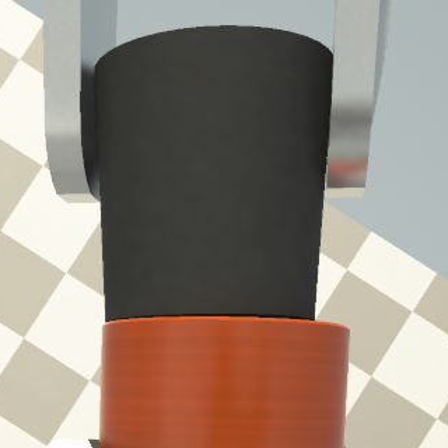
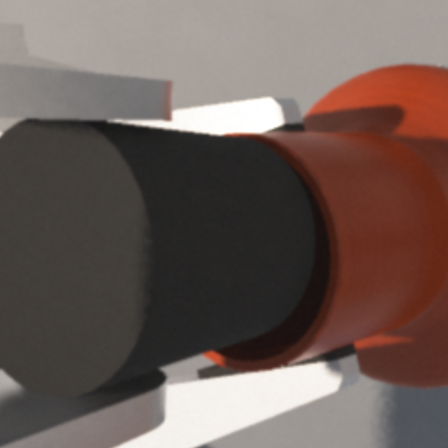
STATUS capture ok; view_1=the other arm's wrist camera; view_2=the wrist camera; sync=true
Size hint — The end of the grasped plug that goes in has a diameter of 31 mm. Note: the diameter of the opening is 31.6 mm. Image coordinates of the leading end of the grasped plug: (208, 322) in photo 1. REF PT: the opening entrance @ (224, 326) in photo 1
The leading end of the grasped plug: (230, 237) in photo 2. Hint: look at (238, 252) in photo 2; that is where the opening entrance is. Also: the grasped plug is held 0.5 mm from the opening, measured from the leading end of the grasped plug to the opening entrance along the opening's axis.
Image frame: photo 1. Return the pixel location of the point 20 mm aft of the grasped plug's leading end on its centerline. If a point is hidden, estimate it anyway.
(210, 177)
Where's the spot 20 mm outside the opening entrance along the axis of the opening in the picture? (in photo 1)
(229, 182)
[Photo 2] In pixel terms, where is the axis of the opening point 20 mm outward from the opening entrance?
(142, 267)
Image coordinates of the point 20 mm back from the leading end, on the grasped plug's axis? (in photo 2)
(134, 246)
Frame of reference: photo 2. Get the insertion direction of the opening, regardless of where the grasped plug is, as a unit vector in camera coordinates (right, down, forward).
[0.57, -0.02, 0.82]
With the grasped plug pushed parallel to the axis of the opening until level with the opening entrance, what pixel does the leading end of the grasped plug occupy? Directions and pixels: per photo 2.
(232, 236)
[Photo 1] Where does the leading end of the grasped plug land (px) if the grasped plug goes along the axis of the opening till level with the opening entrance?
(208, 325)
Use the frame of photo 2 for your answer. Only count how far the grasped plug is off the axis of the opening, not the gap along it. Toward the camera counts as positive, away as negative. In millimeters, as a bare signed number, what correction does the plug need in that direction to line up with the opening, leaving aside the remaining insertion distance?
1
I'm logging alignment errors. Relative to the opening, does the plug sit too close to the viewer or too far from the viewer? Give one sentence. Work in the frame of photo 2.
It sits too far from the viewer.
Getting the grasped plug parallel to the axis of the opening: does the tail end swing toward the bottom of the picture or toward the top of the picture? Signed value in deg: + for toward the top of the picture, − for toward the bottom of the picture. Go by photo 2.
-1
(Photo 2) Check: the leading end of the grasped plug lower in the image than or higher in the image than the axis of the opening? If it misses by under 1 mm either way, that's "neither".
higher
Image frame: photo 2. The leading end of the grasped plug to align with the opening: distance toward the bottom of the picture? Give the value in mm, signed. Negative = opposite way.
2
